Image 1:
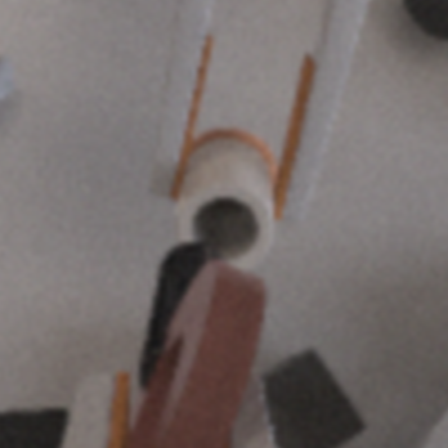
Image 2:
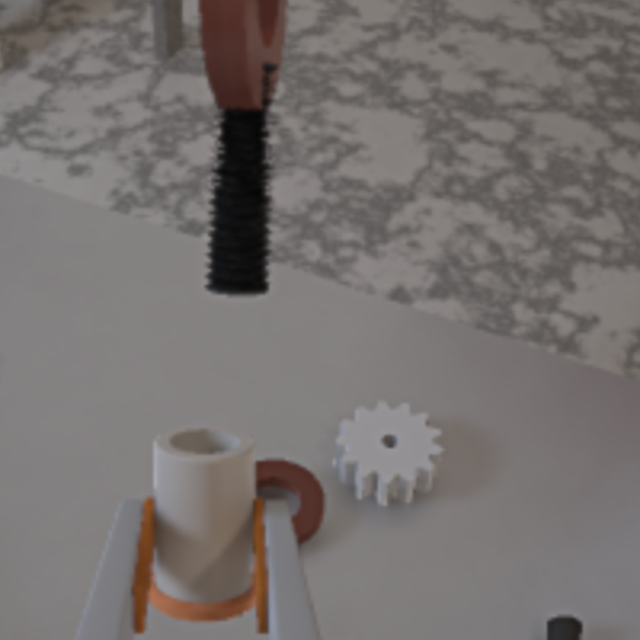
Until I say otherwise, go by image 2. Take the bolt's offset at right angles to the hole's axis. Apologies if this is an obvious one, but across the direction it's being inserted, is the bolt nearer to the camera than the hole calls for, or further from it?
nearer

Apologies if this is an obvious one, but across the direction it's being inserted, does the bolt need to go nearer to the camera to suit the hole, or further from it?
further

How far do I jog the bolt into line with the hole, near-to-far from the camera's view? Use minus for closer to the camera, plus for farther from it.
+1.5 mm

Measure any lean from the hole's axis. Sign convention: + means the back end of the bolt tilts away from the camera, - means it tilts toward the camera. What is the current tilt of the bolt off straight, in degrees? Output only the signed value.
+2

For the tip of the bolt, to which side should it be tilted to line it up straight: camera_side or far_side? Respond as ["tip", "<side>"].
["tip", "far_side"]

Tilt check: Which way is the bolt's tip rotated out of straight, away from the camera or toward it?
The tip is rotated 2° toward the camera.

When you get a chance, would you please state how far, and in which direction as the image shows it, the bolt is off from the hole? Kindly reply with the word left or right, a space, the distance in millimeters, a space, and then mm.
right 4.8 mm
